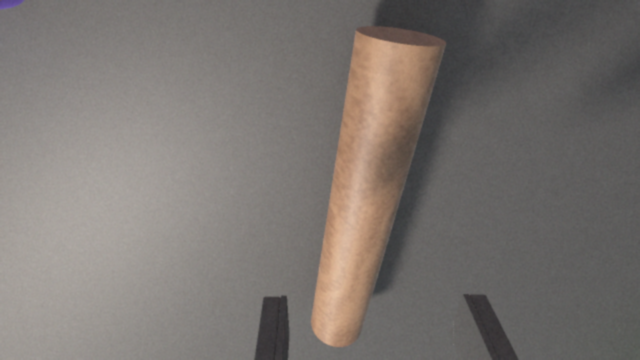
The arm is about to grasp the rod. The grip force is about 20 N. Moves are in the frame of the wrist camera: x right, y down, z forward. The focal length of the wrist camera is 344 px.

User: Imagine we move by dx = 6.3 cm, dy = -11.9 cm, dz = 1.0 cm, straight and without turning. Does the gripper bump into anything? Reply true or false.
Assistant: true

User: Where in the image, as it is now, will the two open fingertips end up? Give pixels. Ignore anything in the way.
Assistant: (444, 15) and (597, 16)

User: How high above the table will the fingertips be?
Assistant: 1.0 cm

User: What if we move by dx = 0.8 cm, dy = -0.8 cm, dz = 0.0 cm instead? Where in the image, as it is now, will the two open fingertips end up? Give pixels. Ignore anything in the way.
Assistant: (310, 294) and (476, 292)

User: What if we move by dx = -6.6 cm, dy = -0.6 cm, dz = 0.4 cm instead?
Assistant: (121, 296) and (285, 294)

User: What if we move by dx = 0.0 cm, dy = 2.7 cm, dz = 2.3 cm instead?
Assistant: (293, 355) and (434, 353)
